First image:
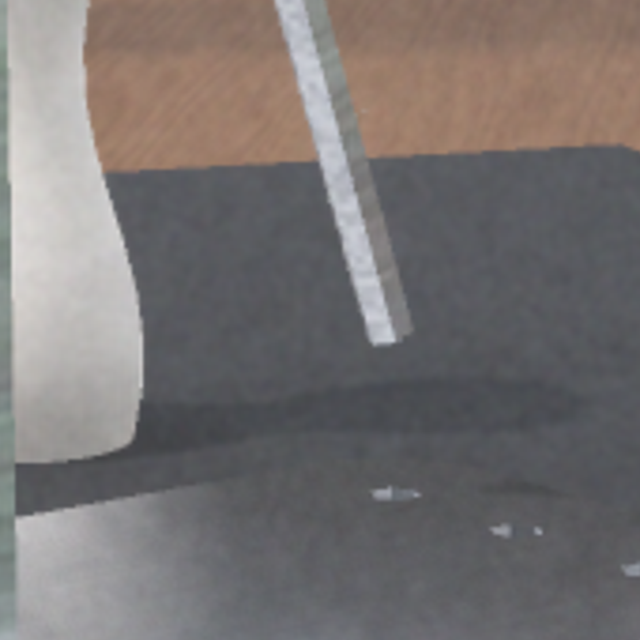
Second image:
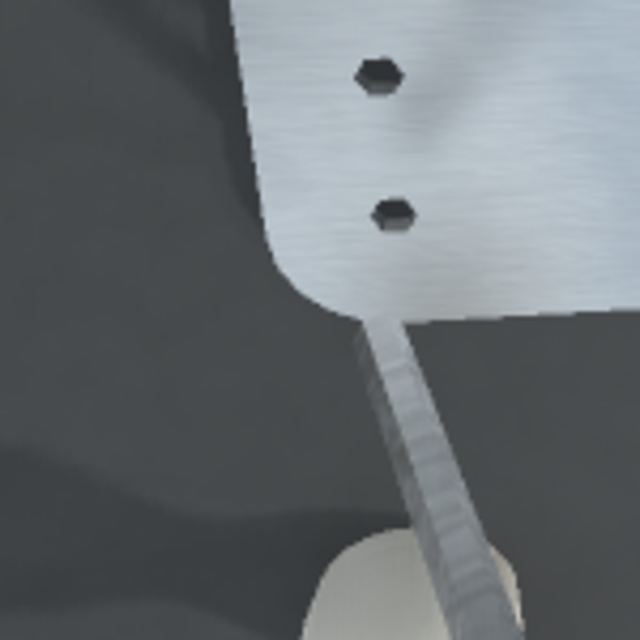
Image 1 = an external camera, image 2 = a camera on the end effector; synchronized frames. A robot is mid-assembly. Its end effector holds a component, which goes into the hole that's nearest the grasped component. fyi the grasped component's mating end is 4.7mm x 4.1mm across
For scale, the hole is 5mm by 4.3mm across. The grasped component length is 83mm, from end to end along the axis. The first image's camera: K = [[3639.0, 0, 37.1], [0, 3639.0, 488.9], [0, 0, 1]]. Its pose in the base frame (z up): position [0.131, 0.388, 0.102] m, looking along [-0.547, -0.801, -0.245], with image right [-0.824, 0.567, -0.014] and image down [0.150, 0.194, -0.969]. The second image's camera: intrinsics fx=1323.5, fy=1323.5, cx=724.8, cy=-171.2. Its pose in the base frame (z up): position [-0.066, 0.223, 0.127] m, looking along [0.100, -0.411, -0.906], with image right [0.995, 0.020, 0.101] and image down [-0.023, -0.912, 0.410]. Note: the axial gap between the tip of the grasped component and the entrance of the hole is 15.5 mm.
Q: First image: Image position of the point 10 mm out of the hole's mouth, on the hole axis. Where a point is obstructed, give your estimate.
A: (396, 391)
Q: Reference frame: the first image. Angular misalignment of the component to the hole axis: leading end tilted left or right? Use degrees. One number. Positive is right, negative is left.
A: +14
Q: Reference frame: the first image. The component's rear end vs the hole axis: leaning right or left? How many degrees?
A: left, 14°
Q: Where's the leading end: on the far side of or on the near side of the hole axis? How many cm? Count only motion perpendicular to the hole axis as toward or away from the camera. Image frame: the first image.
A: far side, 0.02 cm
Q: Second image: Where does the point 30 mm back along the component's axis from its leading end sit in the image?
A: (470, 592)
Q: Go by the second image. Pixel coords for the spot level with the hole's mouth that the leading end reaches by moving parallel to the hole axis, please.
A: (397, 219)
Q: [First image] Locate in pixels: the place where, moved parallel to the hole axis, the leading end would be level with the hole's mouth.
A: (389, 493)
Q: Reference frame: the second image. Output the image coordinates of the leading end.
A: (377, 332)
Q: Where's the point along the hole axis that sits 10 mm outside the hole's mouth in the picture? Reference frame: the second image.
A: (380, 285)
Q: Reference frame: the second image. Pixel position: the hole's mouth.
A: (393, 215)
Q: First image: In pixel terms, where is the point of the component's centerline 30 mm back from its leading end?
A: (312, 49)
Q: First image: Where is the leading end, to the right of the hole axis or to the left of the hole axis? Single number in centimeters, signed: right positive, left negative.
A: -0.06
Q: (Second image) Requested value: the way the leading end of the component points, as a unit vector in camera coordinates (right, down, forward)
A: [-0.45, -0.33, 0.83]
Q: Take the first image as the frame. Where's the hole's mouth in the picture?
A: (395, 494)
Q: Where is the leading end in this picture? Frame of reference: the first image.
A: (390, 334)
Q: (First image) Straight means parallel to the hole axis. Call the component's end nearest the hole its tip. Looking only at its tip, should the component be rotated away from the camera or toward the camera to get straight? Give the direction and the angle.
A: Toward the camera, 16°
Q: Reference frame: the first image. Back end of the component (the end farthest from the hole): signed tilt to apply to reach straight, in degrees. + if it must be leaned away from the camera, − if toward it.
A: 16°
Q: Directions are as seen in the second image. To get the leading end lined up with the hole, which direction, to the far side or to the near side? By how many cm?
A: near side, 0.04 cm
